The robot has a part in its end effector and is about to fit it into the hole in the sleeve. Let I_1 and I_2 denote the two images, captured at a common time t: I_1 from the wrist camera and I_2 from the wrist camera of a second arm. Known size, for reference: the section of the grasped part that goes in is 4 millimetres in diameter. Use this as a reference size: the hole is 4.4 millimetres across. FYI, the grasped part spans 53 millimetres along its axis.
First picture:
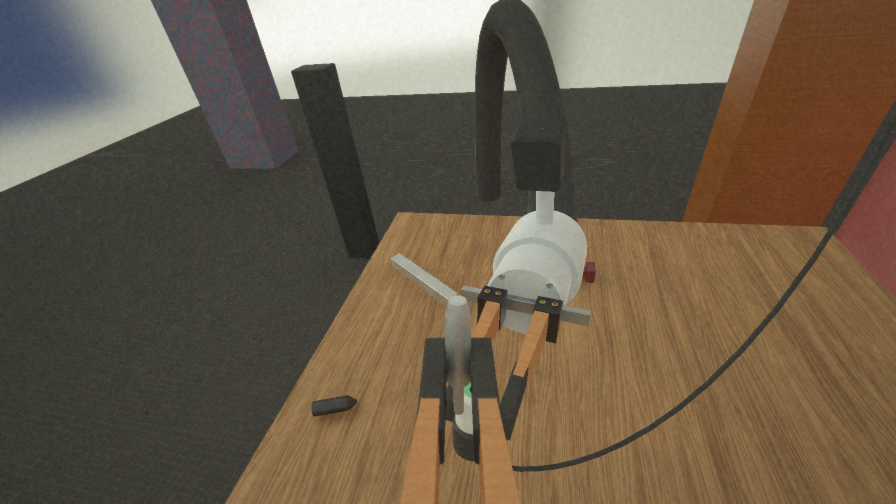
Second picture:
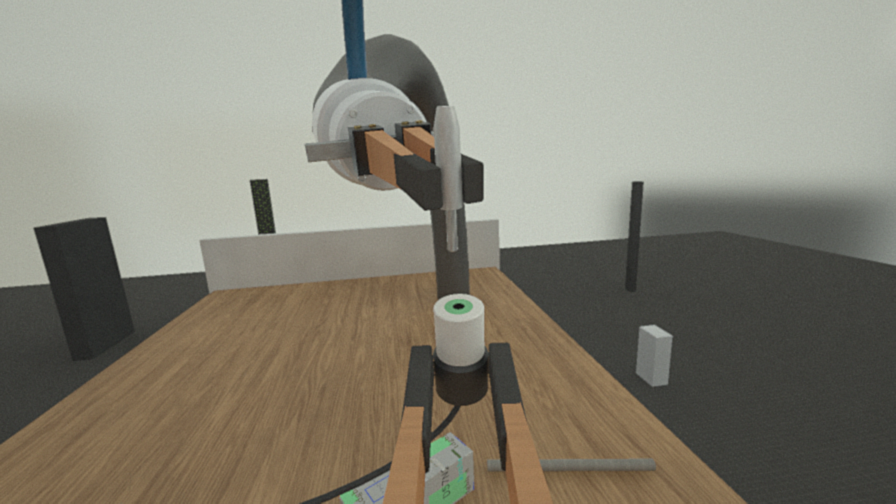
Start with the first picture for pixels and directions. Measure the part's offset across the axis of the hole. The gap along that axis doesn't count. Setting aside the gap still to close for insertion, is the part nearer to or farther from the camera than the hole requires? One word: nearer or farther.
nearer
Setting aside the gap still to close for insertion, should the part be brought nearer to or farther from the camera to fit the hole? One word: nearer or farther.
farther
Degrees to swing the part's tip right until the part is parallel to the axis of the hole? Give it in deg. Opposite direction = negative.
-0.1
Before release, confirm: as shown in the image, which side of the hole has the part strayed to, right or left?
Left
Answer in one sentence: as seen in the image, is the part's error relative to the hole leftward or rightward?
Its error is leftward.
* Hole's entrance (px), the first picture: (474,389)
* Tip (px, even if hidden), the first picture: (458,411)
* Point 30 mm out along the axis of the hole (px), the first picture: (474,338)
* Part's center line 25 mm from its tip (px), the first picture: (458,364)
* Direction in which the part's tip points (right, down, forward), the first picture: [0.02, 0.88, 0.47]
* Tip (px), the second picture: (452,250)
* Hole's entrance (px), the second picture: (458,306)
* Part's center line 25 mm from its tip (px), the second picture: (449,188)
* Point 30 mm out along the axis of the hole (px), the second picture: (455,226)
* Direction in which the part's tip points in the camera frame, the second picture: [0.05, 0.92, 0.39]
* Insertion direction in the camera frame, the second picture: [0.05, 0.91, 0.41]
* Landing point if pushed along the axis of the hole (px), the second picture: (453,276)
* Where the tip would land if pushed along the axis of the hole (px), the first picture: (459,431)
